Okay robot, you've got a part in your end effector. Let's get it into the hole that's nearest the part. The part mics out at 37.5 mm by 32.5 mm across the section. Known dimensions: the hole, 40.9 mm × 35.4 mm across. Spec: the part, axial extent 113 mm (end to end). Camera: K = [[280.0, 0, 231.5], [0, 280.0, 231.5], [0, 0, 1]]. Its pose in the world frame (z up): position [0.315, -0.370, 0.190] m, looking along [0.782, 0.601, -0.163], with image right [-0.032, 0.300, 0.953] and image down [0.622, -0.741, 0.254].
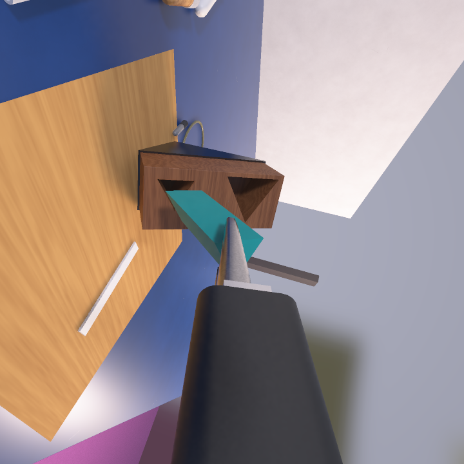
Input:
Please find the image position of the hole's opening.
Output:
(175, 190)
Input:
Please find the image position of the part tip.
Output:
(183, 201)
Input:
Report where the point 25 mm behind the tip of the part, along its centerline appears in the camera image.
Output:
(192, 209)
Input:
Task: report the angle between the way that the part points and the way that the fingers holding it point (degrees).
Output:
28
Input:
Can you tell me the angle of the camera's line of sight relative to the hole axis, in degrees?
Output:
22
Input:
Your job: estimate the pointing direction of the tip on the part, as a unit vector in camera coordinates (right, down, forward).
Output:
[-0.46, -0.41, 0.79]
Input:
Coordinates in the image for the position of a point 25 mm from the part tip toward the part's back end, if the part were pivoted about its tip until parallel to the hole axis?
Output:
(188, 211)
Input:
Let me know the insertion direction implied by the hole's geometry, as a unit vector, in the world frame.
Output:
[0.36, 0.74, -0.57]
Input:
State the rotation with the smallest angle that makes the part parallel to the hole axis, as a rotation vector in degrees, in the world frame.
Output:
[8, -2, 3]
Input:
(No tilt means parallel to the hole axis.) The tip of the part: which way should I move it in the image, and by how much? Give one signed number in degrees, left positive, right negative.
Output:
-9°
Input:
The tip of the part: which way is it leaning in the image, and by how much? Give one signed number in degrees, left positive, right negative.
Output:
9°
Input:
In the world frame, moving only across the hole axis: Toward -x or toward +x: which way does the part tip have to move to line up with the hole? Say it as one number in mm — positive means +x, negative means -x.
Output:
4.5
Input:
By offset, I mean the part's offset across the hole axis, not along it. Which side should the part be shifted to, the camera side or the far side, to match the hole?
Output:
The far side, 4.4 mm.
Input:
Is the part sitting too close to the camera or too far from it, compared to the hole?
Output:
Too close
